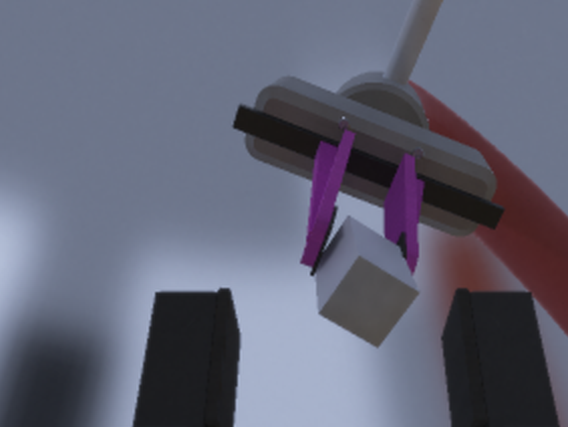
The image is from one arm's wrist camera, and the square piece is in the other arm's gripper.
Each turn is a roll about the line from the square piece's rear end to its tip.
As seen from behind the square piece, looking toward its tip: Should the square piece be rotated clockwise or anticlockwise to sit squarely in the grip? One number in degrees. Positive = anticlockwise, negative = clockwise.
-12
